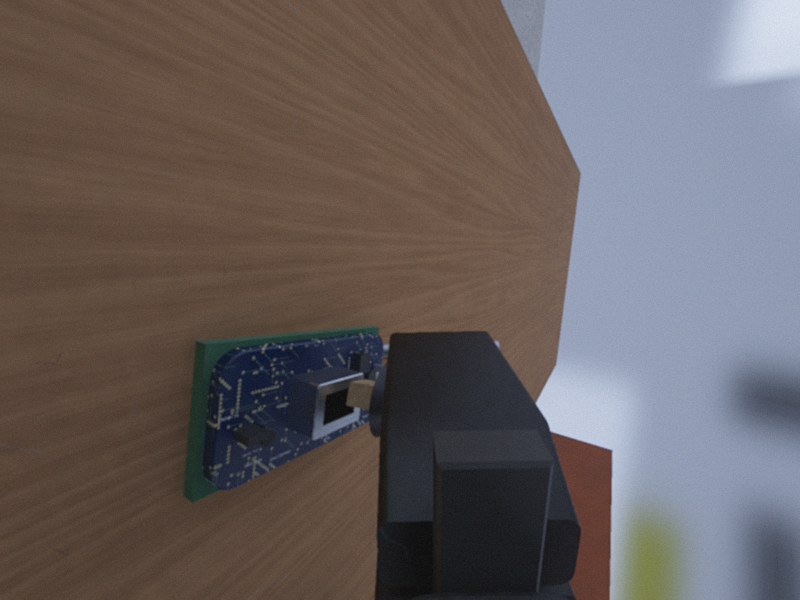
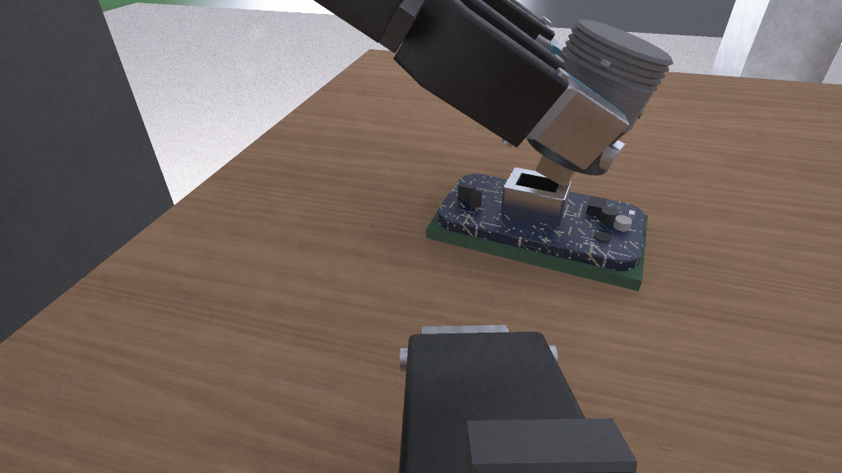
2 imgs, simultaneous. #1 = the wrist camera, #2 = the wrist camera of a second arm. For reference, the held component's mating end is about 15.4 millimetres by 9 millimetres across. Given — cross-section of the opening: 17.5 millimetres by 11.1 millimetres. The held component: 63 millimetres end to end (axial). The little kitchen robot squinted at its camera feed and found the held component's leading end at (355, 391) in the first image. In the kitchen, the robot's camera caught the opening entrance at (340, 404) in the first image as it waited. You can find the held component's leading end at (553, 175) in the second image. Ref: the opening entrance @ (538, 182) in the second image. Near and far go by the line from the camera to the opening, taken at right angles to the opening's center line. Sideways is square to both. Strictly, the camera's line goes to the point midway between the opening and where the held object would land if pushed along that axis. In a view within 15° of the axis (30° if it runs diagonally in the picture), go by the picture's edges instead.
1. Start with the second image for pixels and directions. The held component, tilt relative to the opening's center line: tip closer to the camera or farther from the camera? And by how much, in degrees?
0 deg

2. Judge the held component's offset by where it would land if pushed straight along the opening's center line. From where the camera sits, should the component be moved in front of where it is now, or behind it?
in front

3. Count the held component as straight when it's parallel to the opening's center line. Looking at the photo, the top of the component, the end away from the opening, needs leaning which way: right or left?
left

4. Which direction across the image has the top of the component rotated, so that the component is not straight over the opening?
Right

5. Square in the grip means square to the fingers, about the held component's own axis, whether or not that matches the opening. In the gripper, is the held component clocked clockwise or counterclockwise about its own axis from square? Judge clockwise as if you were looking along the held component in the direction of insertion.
clockwise

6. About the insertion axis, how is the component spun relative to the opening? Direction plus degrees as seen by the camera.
CW 11°

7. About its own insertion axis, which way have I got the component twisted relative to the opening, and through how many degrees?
Clockwise, through 11 degrees.
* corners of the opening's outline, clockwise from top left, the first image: (326, 395), (356, 386), (353, 412), (323, 424)
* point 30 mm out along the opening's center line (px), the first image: (405, 428)
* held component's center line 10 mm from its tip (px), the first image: (378, 395)
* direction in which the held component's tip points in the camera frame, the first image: [-0.96, -0.10, 0.28]
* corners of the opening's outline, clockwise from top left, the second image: (522, 173), (559, 180), (555, 192), (516, 184)
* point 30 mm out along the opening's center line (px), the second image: (548, 120)
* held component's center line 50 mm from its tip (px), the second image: (607, 71)
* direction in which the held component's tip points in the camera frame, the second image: [-0.24, 0.73, 0.64]
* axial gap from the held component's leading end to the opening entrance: 2.3 mm
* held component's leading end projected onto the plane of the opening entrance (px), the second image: (552, 180)
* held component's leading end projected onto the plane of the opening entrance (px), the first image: (351, 390)

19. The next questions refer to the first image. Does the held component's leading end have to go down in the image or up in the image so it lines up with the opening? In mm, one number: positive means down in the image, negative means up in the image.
6.5

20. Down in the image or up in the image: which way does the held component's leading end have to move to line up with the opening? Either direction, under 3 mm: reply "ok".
down
